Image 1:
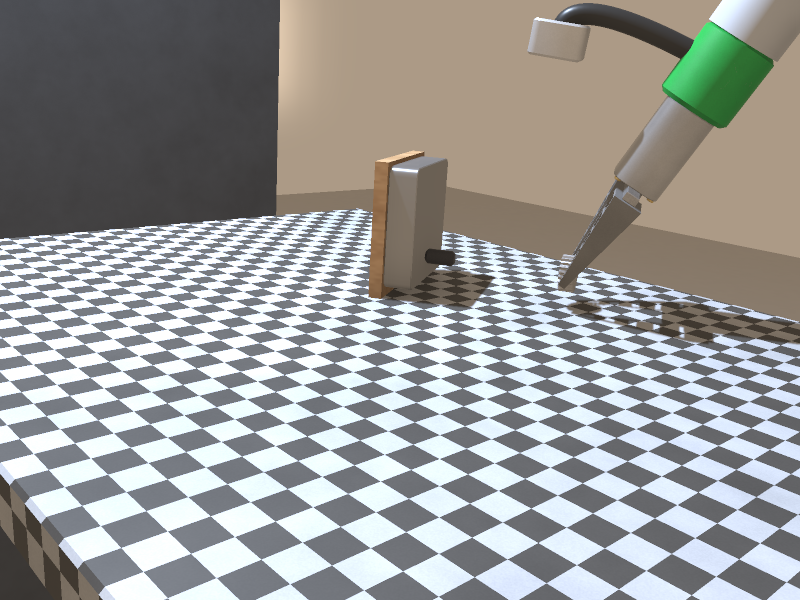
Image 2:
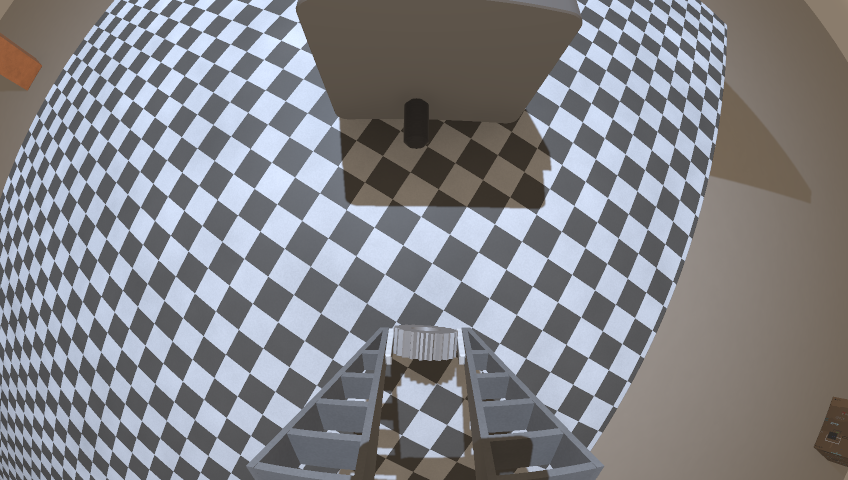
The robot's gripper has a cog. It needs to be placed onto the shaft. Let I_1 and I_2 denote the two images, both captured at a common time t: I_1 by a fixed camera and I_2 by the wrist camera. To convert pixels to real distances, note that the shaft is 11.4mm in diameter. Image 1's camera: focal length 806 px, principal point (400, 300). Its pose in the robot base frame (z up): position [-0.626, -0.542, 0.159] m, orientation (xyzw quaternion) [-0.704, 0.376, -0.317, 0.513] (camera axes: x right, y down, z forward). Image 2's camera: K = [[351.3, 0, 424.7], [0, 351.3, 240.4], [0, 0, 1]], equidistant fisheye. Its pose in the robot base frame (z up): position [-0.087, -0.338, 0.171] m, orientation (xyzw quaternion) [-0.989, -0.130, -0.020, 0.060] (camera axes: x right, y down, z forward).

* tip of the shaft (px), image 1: (454, 259)
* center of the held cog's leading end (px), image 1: (561, 272)
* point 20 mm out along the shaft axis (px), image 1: (480, 262)
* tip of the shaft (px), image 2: (416, 145)
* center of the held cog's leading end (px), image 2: (426, 328)
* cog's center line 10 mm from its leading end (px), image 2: (424, 352)
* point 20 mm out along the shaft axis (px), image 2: (415, 189)
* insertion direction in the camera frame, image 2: [0.00, -0.99, 0.11]
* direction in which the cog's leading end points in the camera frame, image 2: [0.07, -0.99, 0.12]
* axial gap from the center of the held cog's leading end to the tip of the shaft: 79 mm
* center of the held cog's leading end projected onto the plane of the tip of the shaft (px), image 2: (426, 147)
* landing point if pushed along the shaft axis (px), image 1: (455, 259)

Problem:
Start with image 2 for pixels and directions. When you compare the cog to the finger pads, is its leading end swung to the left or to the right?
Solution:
right

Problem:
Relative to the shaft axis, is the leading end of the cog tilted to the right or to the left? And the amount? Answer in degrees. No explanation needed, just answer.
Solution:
right, 4°

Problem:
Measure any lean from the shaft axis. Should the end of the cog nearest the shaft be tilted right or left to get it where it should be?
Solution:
left

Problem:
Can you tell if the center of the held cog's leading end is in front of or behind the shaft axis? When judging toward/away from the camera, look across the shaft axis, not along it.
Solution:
behind

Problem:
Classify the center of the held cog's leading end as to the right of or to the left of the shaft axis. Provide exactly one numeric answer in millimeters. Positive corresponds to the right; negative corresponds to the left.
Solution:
4

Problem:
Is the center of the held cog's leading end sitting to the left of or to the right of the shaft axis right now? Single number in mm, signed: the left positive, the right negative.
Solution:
-4

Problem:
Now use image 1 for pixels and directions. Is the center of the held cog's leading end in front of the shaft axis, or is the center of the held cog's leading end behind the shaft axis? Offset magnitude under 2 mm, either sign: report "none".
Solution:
behind

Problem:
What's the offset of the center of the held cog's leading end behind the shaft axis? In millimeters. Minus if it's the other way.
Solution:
5
